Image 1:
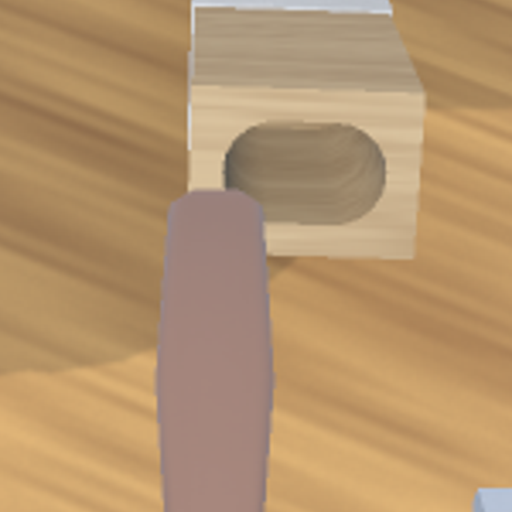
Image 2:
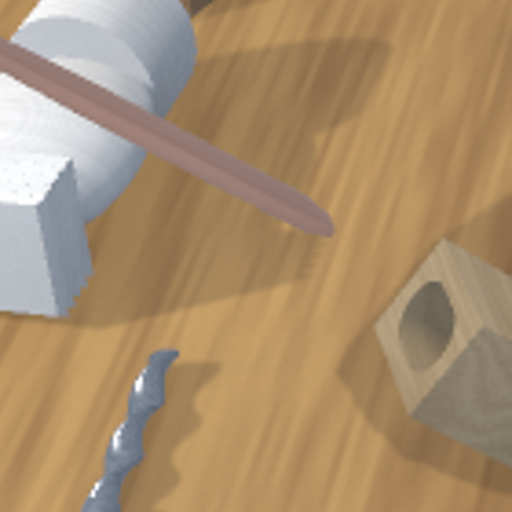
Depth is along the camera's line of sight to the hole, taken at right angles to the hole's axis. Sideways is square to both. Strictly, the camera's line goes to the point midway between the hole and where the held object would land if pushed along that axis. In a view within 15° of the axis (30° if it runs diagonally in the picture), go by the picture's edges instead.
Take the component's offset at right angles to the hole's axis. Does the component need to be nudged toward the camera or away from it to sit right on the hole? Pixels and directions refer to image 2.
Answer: Toward it
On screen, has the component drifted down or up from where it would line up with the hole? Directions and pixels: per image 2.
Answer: Up
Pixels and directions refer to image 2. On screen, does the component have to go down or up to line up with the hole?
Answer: Down
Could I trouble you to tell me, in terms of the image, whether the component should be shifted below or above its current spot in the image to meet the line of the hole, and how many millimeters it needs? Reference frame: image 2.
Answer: Below, 6 mm
